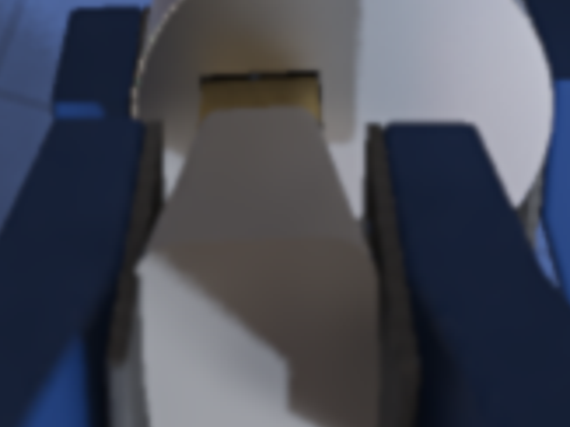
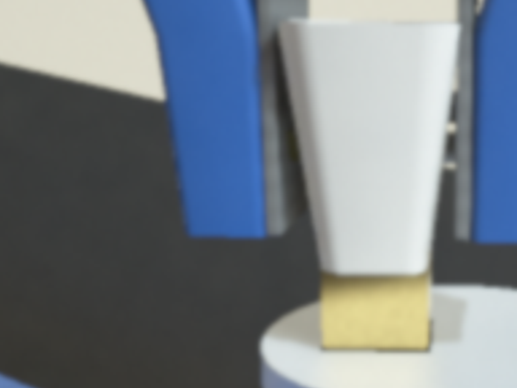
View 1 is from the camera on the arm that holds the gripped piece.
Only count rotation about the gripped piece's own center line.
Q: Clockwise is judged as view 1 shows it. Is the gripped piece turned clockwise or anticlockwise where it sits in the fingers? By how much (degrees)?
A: anticlockwise, 4°
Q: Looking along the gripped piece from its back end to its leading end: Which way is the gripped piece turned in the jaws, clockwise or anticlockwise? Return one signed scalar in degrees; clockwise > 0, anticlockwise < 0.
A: -4
